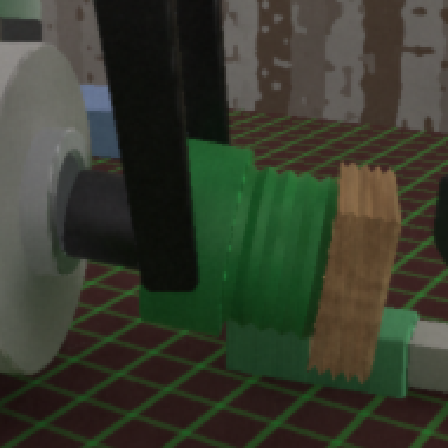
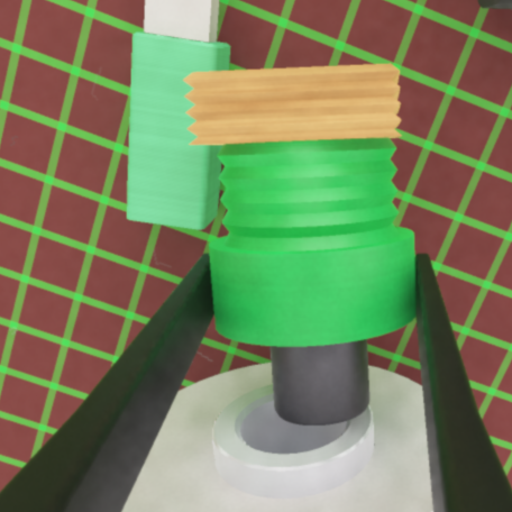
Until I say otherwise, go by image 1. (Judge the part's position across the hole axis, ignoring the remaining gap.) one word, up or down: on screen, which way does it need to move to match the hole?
up
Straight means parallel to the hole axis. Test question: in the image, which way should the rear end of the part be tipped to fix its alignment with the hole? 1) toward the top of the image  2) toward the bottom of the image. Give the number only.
1
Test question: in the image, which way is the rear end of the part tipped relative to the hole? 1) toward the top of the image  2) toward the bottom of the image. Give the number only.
2
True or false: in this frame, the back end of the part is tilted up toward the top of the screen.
False
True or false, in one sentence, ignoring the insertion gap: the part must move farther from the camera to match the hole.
True, it must move farther from the camera.
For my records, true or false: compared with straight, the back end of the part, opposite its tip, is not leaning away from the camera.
False
